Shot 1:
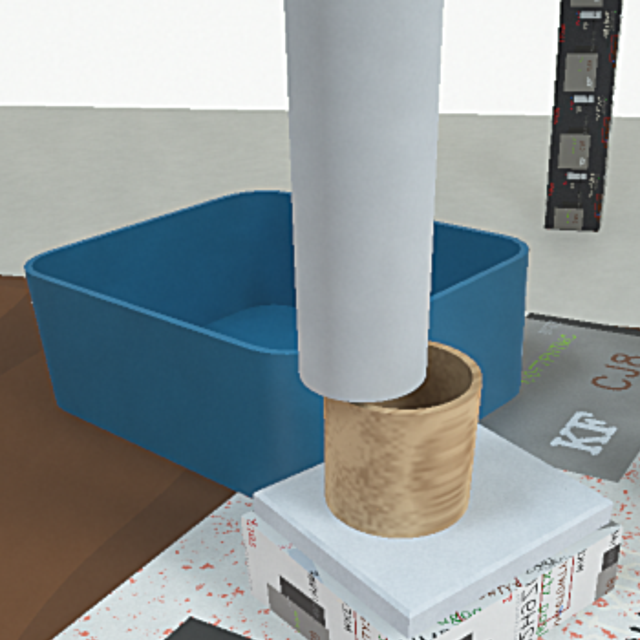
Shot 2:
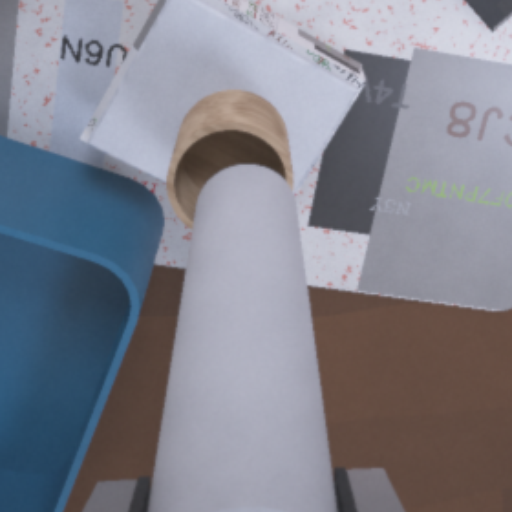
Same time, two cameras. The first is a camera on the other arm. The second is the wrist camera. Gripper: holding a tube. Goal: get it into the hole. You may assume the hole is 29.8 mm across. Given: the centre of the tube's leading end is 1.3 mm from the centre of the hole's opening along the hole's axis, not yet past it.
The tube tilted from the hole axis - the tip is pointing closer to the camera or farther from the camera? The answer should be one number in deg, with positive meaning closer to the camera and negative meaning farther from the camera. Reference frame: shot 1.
0
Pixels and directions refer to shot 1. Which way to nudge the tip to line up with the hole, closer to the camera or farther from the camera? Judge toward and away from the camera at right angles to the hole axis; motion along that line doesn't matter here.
Farther
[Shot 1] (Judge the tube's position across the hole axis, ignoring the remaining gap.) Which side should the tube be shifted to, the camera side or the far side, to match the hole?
The far side, 1.6 mm.
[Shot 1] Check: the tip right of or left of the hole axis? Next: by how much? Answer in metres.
0.0085 m left
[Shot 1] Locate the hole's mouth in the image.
(402, 373)
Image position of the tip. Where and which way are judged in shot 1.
(362, 370)
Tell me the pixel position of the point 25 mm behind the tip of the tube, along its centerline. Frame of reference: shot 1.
(363, 255)
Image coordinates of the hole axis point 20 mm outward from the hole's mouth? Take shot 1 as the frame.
(407, 284)
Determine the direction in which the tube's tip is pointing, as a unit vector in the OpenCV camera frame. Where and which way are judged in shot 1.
[0.01, 0.78, 0.62]
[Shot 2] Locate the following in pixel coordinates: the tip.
(246, 211)
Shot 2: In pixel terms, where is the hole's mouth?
(230, 183)
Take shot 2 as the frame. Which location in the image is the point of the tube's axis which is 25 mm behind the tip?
(246, 258)
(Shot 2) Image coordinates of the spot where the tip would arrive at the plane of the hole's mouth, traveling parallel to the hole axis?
(246, 209)
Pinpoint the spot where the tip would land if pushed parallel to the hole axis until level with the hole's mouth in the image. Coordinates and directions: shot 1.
(362, 376)
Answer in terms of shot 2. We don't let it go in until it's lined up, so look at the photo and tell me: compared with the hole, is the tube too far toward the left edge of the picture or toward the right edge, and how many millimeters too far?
Toward the right edge, 4.5 mm
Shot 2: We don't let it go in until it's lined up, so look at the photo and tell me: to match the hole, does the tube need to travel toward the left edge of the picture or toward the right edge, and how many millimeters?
Toward the left edge, 4.5 mm
